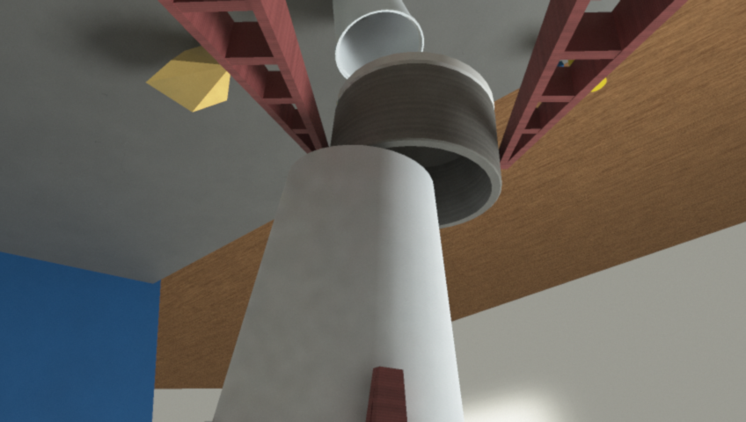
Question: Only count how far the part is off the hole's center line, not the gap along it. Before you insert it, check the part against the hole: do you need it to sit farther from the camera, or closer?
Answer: Farther
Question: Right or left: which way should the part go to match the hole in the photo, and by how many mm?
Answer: Right, 15 mm
